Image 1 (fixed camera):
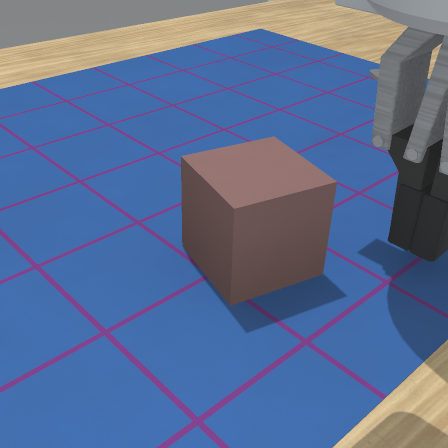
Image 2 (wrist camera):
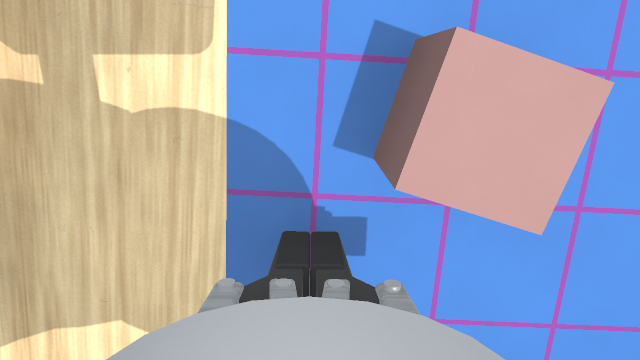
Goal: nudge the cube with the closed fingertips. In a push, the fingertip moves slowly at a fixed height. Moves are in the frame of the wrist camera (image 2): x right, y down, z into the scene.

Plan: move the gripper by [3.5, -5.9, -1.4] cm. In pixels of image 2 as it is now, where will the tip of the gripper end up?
[413, 96]

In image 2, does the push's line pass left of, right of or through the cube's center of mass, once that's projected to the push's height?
Left of it

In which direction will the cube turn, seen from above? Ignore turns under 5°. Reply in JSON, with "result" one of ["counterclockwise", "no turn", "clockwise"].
{"result": "clockwise"}

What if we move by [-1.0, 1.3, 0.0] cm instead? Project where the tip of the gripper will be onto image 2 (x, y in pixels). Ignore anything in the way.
[281, 296]
